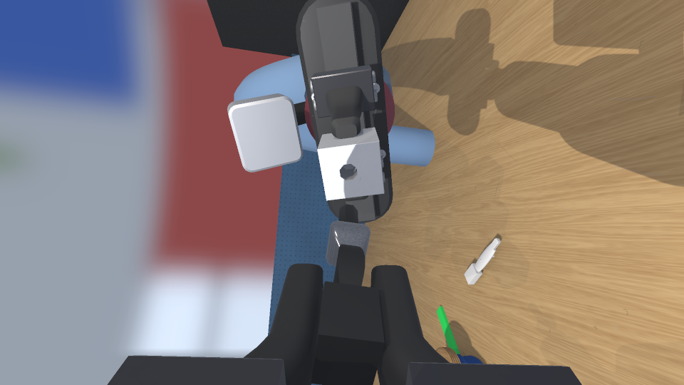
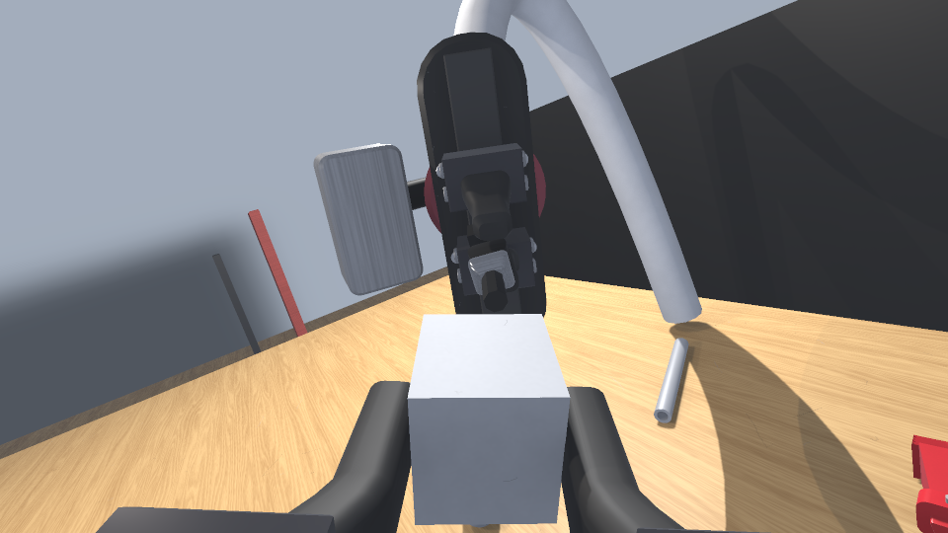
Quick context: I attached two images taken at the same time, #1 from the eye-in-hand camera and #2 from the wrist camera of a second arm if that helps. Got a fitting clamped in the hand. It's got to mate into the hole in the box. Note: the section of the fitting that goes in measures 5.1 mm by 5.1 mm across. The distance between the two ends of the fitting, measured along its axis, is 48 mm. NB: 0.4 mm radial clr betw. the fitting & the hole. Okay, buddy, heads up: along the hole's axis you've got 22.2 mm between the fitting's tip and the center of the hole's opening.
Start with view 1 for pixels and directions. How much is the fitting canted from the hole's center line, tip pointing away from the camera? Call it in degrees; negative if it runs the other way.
0

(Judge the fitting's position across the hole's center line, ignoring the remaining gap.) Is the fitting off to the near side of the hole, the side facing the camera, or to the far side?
far

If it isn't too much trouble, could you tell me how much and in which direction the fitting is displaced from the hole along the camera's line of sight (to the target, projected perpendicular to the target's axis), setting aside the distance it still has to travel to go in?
3.8 mm away from the camera
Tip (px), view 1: [348, 212]
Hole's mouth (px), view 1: [348, 172]
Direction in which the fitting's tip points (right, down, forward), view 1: [0.02, -0.40, 0.92]
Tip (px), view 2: [495, 301]
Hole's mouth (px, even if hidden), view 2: [481, 362]
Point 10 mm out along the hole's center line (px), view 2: [479, 332]
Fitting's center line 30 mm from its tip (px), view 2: [489, 253]
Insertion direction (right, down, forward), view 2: [0.02, 0.37, -0.93]
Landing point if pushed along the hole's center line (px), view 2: [503, 359]
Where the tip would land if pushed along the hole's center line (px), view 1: [348, 182]

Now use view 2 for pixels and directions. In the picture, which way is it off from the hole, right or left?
right
